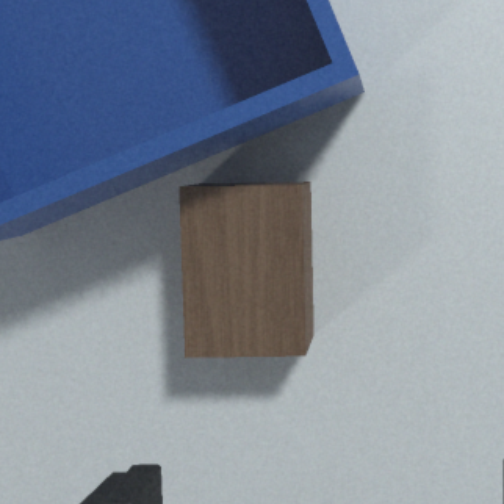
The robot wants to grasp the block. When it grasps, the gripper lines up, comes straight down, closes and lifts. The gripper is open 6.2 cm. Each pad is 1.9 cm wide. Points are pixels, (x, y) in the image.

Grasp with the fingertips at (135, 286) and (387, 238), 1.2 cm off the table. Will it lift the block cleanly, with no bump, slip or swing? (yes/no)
yes
